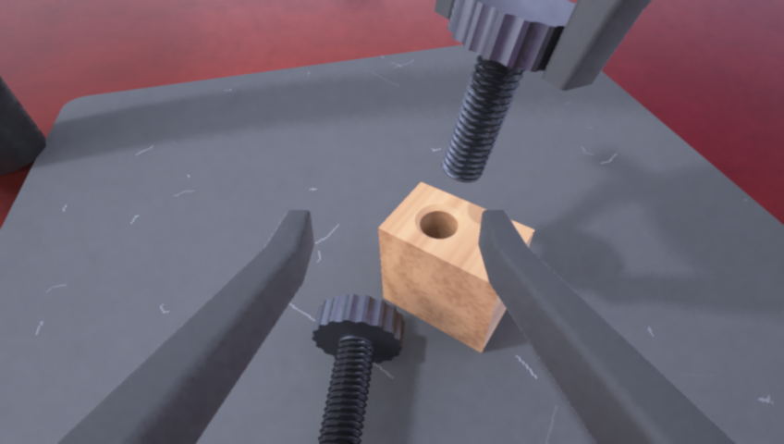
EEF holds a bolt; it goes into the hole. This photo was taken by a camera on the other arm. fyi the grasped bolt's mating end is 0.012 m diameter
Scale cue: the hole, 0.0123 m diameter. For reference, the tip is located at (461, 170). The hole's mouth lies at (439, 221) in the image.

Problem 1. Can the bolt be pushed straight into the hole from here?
Not yet. Tilt the bolt's rear end 11° left and 5° to the near side, pivoting on its tip. Move the bolt 5 mm left and 2 mm to the near side. Then slide it straight in.
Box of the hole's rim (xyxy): [419, 207, 458, 235]
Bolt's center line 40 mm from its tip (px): (514, 27)
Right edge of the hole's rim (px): (458, 223)
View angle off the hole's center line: 43°
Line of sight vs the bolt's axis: 56°
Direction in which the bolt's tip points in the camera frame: [-0.19, 0.70, 0.69]
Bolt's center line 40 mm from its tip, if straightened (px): (478, 27)
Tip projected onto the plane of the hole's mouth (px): (455, 217)
